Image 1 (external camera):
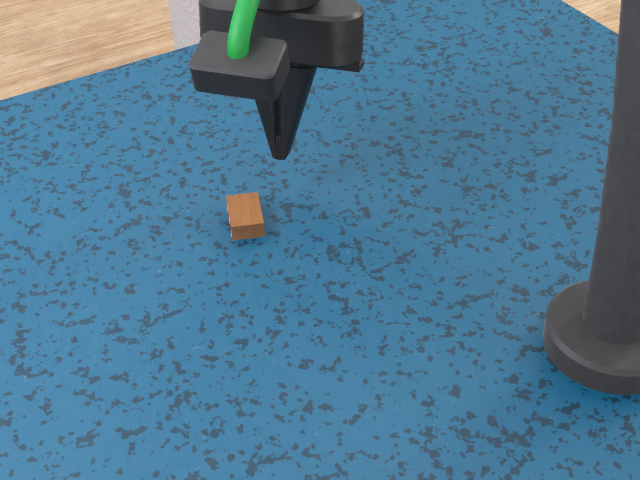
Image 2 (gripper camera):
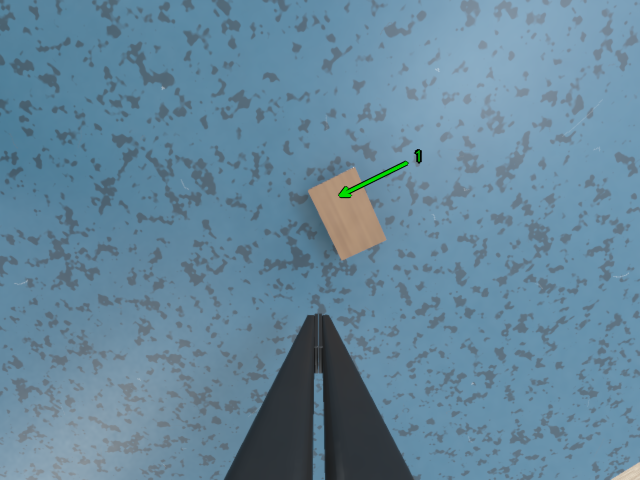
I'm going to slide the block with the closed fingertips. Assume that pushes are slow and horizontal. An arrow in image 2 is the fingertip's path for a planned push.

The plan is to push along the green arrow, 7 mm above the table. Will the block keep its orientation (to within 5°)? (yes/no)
no
